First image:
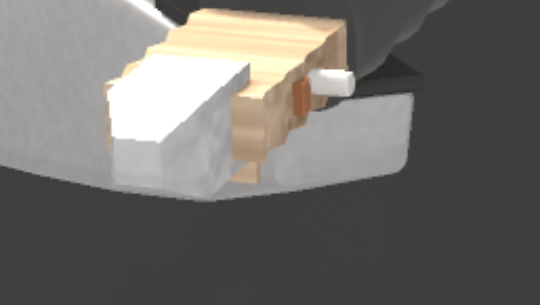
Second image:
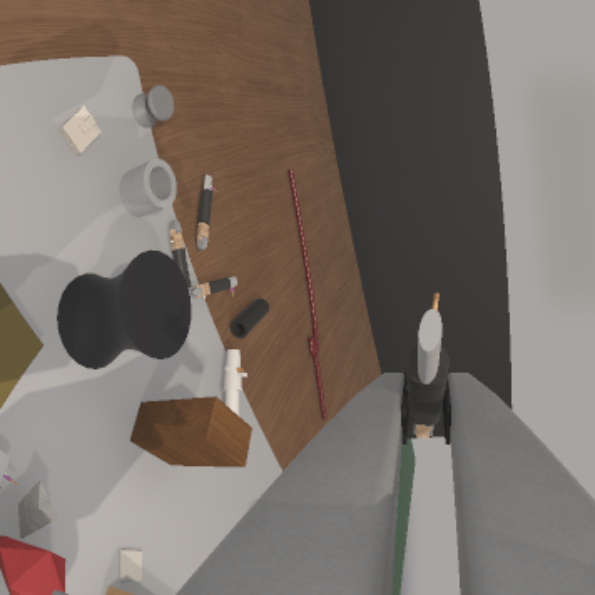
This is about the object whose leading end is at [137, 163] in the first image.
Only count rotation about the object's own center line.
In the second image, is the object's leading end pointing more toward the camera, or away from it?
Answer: away
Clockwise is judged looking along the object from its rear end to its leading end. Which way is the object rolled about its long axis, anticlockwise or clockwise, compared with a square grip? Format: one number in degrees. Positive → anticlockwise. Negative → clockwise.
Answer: -7
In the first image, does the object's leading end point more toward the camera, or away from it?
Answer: toward
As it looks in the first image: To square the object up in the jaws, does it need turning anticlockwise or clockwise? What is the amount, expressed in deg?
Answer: 7 degrees clockwise
